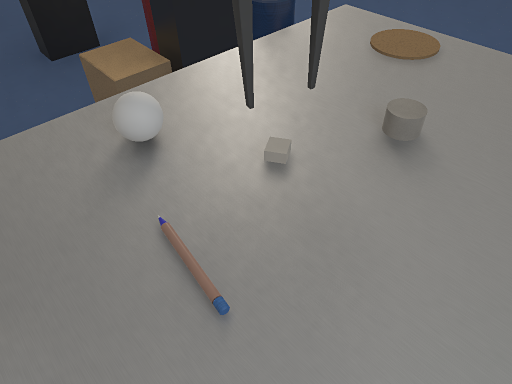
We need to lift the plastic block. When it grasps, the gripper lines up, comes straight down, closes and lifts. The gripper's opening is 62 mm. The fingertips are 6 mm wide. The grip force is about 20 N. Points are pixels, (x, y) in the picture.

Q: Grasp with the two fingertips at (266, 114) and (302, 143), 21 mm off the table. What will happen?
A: The fingers miss it, and close on air.
